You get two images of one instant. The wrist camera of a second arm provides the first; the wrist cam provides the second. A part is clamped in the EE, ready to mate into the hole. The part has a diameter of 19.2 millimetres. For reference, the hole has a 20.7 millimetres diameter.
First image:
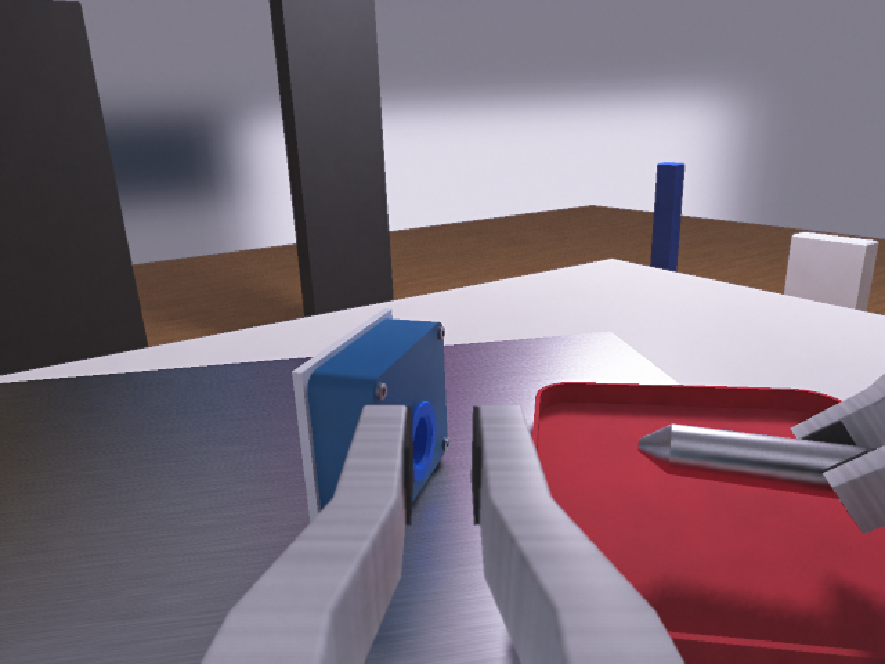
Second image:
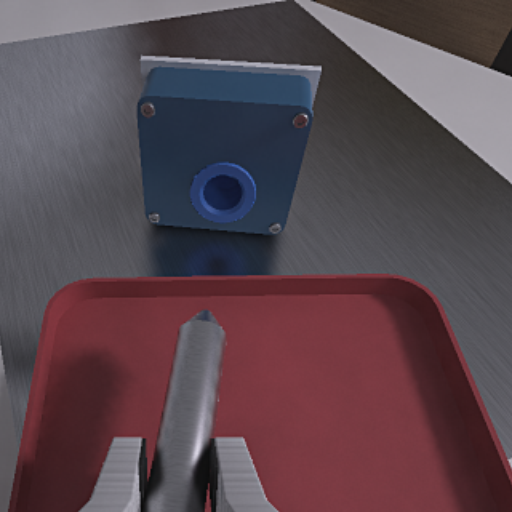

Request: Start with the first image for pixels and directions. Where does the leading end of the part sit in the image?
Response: (638, 444)

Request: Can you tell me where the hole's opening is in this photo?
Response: (423, 441)

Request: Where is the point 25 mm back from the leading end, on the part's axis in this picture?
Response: (707, 453)

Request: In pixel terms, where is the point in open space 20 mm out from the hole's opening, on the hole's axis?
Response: (466, 446)

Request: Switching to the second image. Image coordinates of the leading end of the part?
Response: (205, 313)

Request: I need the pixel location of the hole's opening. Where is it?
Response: (222, 195)

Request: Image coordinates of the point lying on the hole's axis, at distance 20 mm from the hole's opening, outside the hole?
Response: (219, 220)

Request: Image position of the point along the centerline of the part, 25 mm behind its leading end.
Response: (197, 364)

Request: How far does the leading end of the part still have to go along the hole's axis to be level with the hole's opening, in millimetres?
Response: 90 mm

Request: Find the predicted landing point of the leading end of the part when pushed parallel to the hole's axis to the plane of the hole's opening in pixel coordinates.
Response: (223, 176)

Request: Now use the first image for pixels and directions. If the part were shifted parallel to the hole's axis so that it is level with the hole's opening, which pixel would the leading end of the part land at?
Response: (421, 419)

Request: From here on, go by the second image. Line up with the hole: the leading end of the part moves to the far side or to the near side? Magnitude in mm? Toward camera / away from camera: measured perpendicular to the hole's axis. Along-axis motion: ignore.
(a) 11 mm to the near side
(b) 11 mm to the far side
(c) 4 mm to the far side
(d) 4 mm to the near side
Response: b

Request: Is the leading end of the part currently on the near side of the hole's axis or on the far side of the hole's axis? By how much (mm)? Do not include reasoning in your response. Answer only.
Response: Near side, 11 mm
